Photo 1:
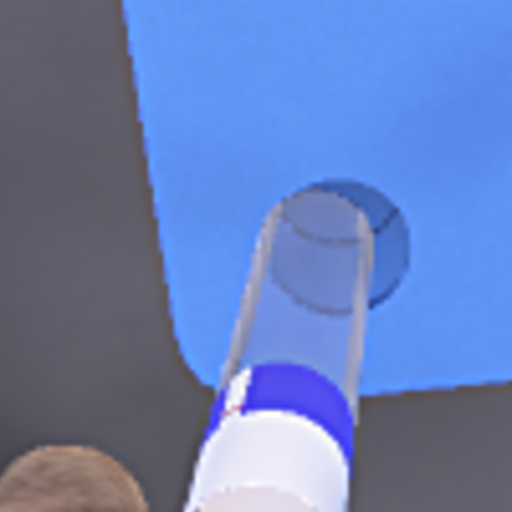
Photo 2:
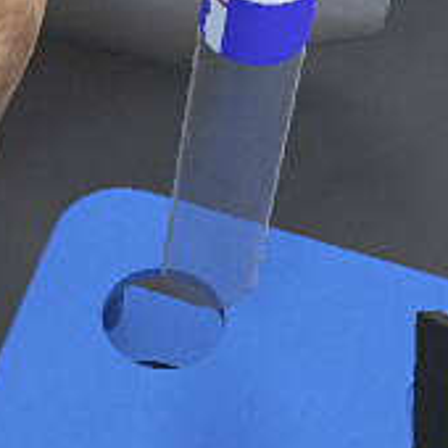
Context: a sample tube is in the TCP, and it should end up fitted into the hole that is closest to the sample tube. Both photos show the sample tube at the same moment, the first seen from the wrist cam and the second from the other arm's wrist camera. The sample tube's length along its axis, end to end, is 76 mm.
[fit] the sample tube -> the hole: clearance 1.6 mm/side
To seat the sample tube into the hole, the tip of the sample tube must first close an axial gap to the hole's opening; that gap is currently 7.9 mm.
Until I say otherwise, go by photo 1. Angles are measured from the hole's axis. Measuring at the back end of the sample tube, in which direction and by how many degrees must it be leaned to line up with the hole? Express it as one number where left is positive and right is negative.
-3°
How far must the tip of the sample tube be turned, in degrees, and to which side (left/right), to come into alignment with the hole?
3 degrees, left
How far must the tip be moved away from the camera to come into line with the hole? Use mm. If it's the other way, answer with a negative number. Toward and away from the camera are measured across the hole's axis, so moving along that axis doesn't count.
3.6
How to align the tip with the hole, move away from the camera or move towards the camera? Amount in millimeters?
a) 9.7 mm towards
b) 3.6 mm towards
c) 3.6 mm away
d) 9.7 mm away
c
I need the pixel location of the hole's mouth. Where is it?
x=338, y=248
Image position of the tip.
x=317, y=242
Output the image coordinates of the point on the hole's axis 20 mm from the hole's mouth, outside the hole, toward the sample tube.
x=339, y=334
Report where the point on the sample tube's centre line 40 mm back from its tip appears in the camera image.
x=279, y=444
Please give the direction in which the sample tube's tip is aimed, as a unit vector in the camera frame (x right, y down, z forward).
[0.06, -0.50, 0.87]
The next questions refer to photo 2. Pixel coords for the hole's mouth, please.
x=163, y=317
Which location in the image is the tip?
x=208, y=274
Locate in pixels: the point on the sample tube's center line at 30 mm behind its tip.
x=244, y=79
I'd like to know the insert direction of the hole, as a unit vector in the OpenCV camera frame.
[0.04, 0.56, 0.83]
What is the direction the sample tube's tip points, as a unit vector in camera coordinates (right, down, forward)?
[0.01, 0.61, 0.80]
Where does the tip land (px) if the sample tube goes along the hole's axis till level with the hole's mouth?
x=201, y=317
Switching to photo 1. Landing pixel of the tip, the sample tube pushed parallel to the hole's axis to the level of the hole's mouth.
x=317, y=211
